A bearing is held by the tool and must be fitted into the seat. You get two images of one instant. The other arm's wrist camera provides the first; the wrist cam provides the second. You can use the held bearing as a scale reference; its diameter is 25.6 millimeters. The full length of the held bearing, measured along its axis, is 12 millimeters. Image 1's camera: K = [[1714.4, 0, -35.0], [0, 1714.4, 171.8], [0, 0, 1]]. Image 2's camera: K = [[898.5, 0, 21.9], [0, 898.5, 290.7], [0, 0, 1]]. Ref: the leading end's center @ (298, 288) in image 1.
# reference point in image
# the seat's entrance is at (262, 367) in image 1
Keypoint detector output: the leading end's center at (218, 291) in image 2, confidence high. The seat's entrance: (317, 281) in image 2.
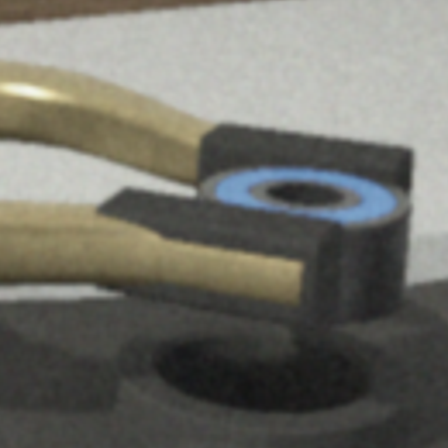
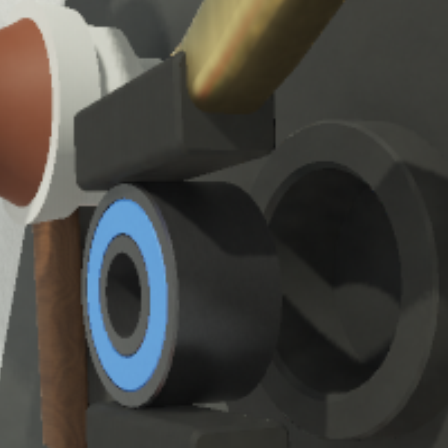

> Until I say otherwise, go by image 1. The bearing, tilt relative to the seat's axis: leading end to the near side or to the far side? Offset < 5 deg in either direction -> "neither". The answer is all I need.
neither

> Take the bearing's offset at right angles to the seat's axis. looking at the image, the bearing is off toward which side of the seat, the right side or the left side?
the right side

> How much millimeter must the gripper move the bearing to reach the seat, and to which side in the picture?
3.6 mm to the left
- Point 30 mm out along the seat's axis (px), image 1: (279, 137)
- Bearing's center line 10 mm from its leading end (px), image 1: (304, 211)
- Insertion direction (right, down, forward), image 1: [-0.02, 0.96, 0.28]
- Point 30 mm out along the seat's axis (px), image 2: (77, 290)
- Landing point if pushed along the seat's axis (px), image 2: (299, 288)
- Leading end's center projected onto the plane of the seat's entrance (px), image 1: (291, 371)
